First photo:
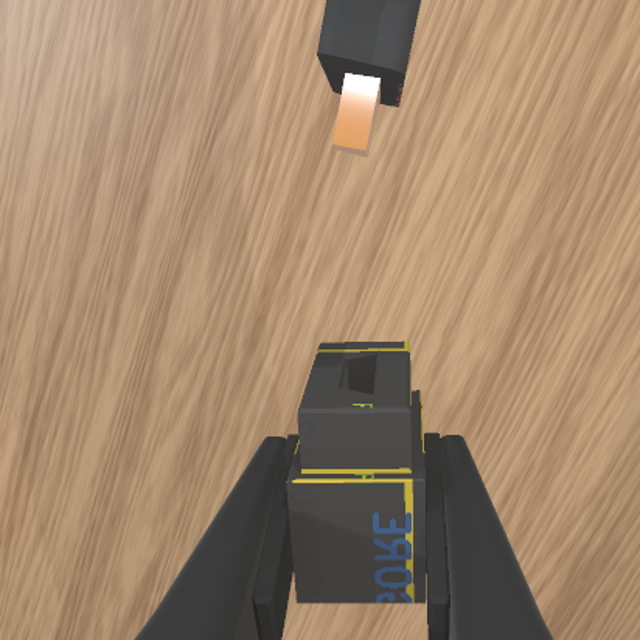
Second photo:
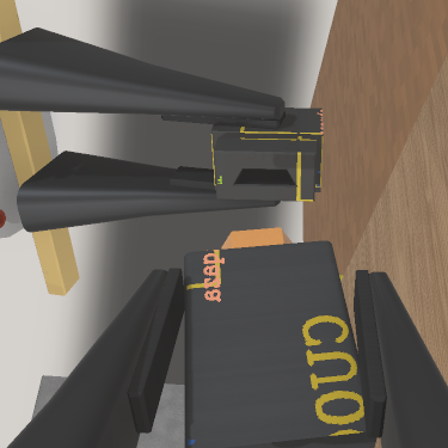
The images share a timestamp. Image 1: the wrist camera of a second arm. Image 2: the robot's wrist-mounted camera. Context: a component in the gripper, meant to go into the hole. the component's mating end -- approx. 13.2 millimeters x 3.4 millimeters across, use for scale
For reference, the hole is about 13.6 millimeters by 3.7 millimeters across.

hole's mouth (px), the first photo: [359, 371]
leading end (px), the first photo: [351, 151]
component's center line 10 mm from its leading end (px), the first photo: [370, 48]
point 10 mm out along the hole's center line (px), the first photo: [356, 287]
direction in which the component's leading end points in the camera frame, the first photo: [-0.21, 0.94, 0.27]
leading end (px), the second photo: [256, 235]
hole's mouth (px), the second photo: [265, 177]
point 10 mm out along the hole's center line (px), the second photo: [261, 198]
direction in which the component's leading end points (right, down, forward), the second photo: [-0.11, -0.73, 0.67]
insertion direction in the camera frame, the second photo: [0.04, -0.56, 0.83]
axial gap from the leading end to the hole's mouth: 24.6 mm
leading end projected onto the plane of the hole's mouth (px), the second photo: [264, 177]
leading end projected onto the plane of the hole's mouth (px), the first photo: [359, 371]

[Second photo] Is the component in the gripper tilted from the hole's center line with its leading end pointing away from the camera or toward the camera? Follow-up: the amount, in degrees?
11.9 degrees toward

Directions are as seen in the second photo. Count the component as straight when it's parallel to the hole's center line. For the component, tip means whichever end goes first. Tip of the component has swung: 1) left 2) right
1

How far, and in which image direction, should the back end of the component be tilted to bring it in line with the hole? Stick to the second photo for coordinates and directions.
10.8° to the left
